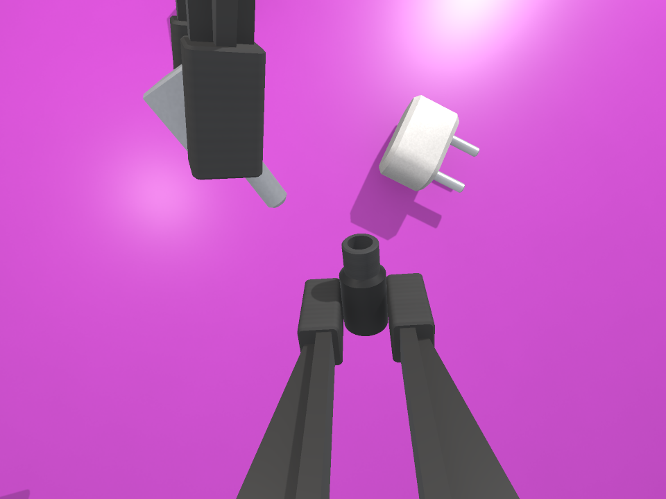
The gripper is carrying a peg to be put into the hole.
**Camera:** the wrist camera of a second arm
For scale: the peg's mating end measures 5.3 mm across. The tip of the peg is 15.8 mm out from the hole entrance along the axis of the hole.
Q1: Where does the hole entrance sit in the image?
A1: x=360, y=242
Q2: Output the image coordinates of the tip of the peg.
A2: x=279, y=202
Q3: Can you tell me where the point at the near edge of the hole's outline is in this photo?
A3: x=361, y=249
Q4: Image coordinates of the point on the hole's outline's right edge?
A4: x=372, y=240
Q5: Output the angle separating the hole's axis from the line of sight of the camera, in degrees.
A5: 57°
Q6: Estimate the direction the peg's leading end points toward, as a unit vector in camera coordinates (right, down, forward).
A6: [0.52, 0.70, 0.49]
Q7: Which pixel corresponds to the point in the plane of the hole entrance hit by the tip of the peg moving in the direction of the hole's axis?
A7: x=289, y=258
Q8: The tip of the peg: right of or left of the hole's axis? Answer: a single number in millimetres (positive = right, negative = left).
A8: -18.2
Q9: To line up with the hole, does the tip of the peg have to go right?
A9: Yes
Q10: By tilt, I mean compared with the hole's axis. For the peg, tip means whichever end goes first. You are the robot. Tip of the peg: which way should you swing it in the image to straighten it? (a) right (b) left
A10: b
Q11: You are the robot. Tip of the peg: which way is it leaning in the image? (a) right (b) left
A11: a
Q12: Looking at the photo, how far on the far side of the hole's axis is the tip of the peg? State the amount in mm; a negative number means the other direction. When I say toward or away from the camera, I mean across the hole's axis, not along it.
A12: -3.4
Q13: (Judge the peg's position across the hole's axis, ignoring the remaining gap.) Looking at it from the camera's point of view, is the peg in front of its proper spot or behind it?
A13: front
